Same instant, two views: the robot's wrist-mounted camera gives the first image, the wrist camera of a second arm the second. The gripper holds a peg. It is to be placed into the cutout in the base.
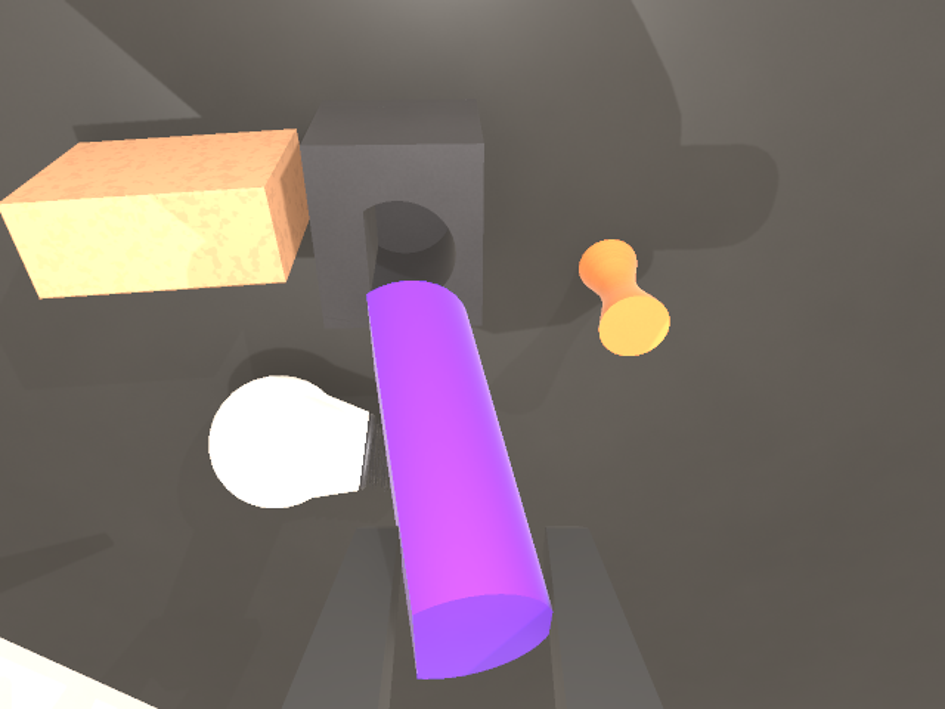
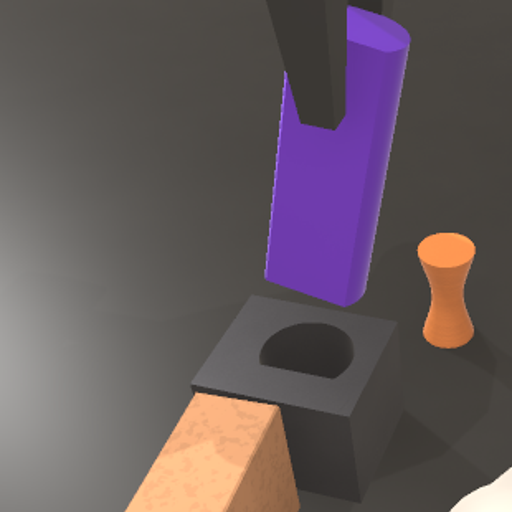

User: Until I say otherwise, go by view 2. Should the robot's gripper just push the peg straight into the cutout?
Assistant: Not yet. Swing the peg's back end 13.6 degrees to the left and 2.9 degrees toward the viewer, pivoting on its tip. Move the peg 5.8 mm to the left. Then slide it straight in.
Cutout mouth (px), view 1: (399, 254)
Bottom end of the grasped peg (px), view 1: (406, 330)
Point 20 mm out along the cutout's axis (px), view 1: (395, 293)
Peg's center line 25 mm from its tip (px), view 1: (423, 415)
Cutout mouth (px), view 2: (307, 353)
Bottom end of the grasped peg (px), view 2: (316, 279)
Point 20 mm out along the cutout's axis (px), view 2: (298, 301)
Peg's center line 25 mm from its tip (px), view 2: (327, 200)
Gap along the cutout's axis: 27.0 mm
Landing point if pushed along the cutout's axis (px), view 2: (326, 351)
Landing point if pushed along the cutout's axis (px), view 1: (410, 273)
